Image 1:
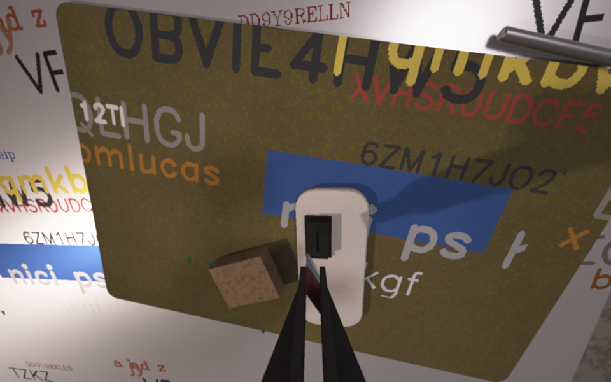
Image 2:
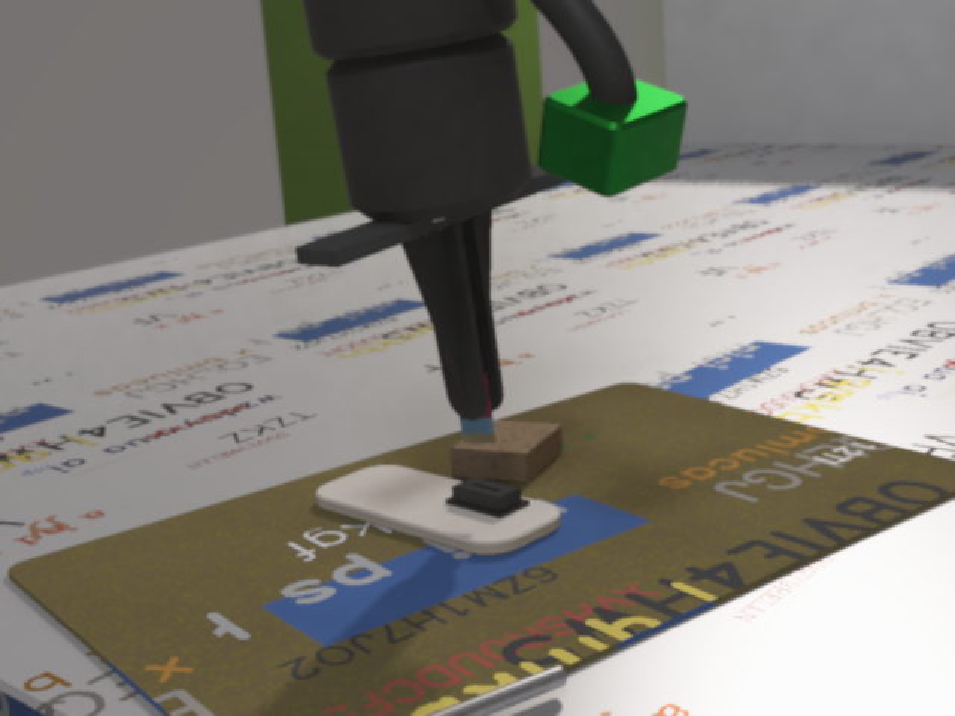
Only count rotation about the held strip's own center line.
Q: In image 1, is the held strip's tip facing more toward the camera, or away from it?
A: away
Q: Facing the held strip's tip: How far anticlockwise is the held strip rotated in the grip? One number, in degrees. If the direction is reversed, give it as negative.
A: -28.7
